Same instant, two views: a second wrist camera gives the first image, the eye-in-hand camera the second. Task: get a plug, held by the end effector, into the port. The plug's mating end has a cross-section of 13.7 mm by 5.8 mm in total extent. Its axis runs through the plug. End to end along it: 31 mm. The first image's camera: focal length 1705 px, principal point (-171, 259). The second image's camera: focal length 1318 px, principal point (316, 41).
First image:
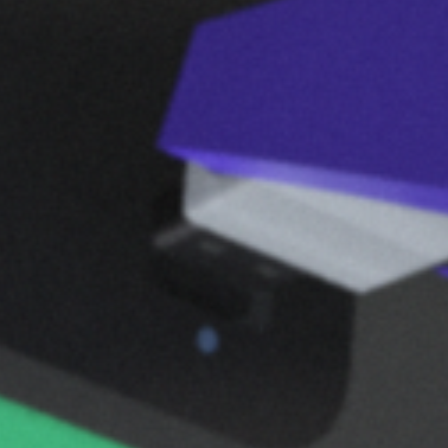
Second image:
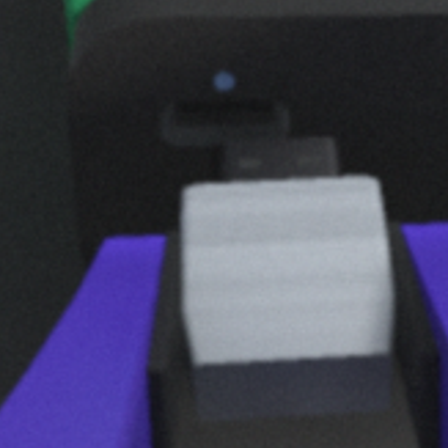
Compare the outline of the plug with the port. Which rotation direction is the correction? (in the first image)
Clockwise
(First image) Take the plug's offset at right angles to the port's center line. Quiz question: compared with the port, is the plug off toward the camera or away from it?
Toward it
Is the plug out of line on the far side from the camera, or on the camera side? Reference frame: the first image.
On the camera side, 4.5 mm.
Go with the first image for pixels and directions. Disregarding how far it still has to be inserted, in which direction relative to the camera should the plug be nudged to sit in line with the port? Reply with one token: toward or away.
away
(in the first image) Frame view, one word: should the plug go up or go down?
down
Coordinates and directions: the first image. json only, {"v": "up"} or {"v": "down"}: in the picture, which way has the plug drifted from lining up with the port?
{"v": "up"}
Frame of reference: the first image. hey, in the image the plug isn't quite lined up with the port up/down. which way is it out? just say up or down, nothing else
up
